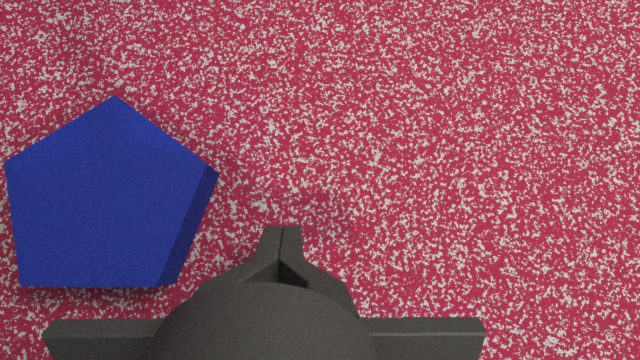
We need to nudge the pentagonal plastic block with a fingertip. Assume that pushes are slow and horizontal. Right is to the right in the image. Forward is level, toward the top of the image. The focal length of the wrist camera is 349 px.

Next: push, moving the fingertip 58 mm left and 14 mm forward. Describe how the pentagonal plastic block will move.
It slides along with almost no turn.
